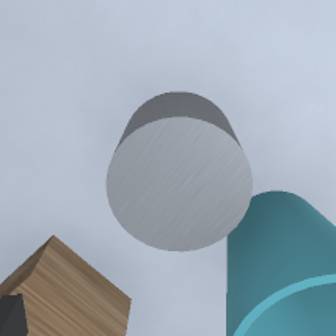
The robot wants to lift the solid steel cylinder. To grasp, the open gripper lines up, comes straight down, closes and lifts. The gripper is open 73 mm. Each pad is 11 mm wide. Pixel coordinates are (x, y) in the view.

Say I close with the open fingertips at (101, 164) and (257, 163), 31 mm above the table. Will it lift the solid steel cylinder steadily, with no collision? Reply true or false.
true
